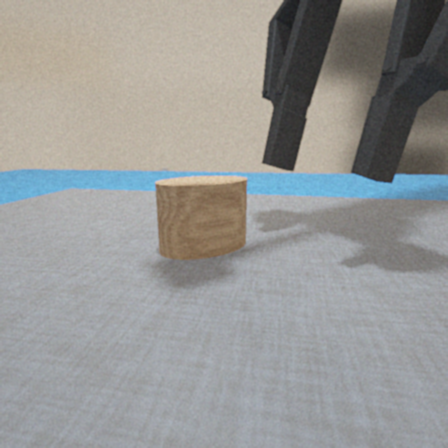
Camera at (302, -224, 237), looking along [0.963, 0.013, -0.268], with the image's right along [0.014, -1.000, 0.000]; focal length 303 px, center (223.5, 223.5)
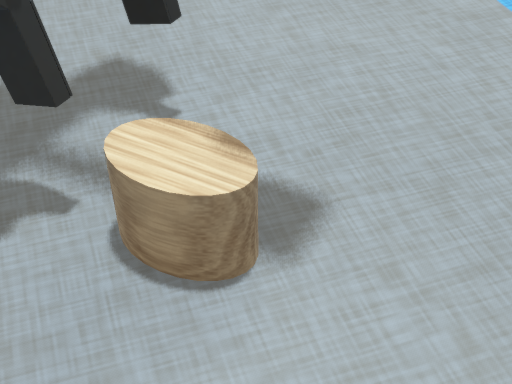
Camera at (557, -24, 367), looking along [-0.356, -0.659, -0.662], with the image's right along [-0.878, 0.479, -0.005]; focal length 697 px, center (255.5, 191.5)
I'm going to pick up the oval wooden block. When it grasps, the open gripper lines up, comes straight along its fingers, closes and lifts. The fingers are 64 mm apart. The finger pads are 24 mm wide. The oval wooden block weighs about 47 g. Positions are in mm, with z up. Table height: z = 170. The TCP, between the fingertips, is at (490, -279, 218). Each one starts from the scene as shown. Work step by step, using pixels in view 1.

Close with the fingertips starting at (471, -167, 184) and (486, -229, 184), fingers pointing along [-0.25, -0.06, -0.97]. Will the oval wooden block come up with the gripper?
Open fingertips: (130, 232) and (236, 226)
Their height above the table: 14 mm
Way in: a finger hits the oval wooden block at (239, 176).
Answer: No

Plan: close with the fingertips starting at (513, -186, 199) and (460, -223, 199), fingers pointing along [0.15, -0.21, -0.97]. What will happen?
Open fingertips: (174, 194) and (226, 211)
Their height above the table: 29 mm
Way in: clear.
The fingers overlap it by 17 mm from their tips.
Width at the pads: 38 mm
Once gripped, the pads press on it head-on.
Weight: about 47 g
Center of mass: (204, 214)
The pads can hold that.
Answer: It's held firmly, and lifts cleanly.

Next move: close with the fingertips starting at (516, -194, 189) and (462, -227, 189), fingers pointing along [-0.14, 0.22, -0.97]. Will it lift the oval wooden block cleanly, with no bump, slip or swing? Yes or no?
Open fingertips: (186, 208) and (234, 229)
Their height above the table: 19 mm
Way in: clear.
The fingers overlap it by 28 mm from their tips.
Width at the pads: 38 mm
Once gripped, the pads press on it head-on.
Weight: about 47 g
Center of mass: (204, 214)
The pads can hold that.
Answer: Yes

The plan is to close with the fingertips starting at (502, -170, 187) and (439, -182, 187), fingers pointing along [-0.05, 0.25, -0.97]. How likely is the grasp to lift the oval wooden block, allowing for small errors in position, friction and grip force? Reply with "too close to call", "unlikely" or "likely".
Open fingertips: (148, 215) and (141, 246)
Their height above the table: 17 mm
Way in: clear.
The fingers overlap it by 30 mm from their tips.
They meet a corner or a slope.
That's too steep for friction to hold.
Answer: unlikely

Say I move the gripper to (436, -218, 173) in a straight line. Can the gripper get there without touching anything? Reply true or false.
Path of the gripper's tip: (317, 172) to (214, 275)
Height above the table: 48 mm to 3 mm
After 22 mm, a finger hits the oval wooden block at (243, 181).
Answer: false
